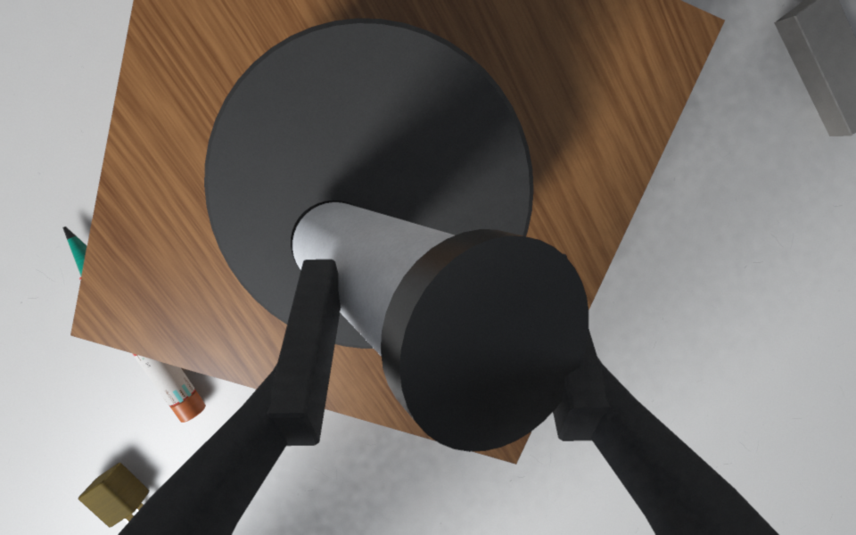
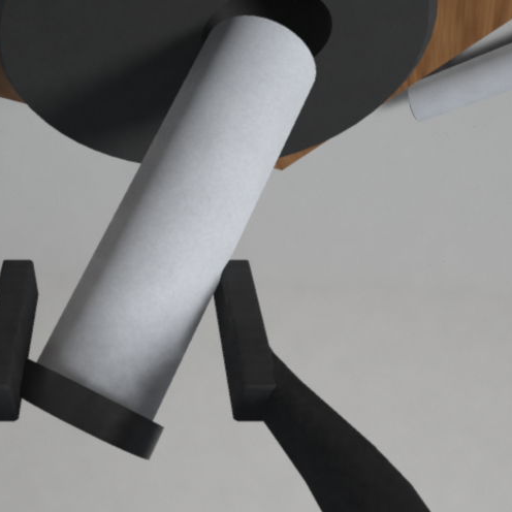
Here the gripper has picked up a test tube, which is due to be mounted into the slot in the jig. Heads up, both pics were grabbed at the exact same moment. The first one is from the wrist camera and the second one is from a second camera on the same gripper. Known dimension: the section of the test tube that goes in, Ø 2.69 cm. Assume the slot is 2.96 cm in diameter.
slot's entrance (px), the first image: (335, 245)
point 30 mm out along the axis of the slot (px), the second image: (265, 154)
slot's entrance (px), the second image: (264, 37)
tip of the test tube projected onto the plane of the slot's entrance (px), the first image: (337, 241)
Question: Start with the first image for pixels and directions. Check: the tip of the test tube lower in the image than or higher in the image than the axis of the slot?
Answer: higher
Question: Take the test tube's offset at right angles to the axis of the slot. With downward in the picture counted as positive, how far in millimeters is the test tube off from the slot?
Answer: -1.3 mm
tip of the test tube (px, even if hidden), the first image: (335, 244)
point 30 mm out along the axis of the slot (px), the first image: (319, 268)
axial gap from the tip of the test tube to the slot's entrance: 4.9 mm
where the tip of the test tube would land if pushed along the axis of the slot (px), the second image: (260, 41)
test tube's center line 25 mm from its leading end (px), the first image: (358, 258)
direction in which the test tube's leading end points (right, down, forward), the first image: [-0.44, -0.20, 0.88]
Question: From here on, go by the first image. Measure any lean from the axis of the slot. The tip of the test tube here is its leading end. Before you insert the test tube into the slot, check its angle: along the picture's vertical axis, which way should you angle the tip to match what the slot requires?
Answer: Up
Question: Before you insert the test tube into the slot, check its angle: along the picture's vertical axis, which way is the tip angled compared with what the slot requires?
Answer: Down
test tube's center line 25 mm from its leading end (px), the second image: (216, 147)
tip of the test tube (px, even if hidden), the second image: (260, 59)
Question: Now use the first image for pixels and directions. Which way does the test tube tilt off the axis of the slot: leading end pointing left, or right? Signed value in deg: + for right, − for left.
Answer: -23
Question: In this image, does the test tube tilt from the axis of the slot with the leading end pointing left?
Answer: yes
